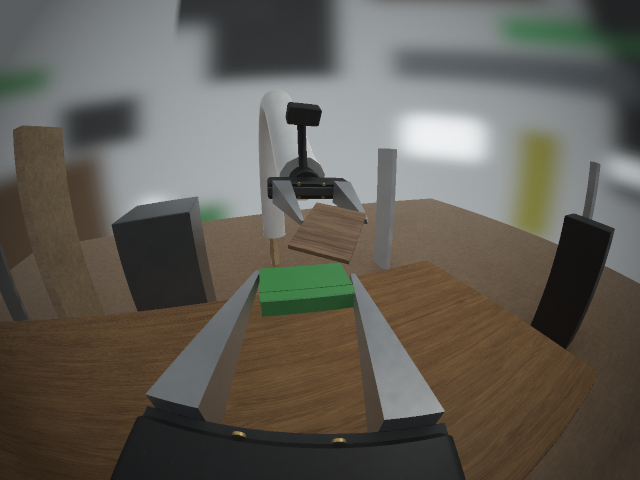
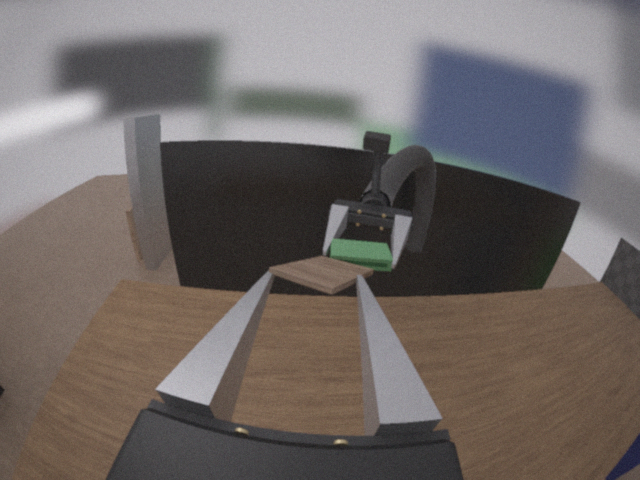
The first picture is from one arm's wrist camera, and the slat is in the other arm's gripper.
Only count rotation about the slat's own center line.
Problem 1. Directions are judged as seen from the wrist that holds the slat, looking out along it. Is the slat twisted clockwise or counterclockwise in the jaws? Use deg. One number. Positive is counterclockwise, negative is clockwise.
-5
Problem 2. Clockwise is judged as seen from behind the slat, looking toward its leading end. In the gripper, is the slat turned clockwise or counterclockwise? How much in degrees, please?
Clockwise, 5°
